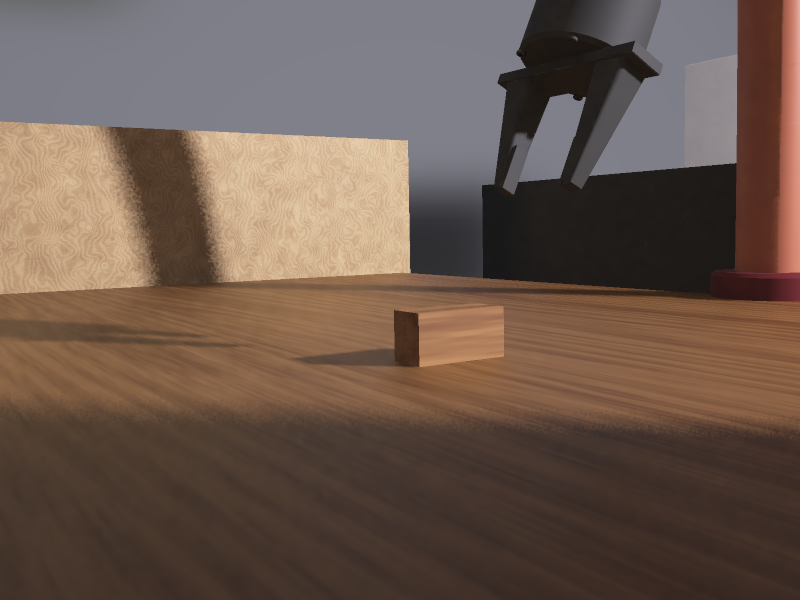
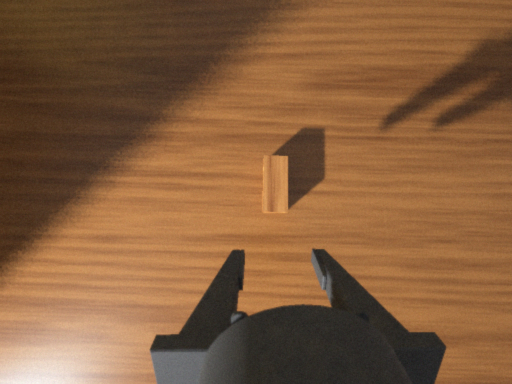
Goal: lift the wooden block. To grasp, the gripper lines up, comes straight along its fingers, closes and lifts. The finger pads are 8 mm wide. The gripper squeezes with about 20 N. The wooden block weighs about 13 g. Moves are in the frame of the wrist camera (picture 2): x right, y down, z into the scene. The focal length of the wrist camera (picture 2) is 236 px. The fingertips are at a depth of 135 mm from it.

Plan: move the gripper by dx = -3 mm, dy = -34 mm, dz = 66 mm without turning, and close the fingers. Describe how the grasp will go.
It's held firmly, and lifts cleanly.
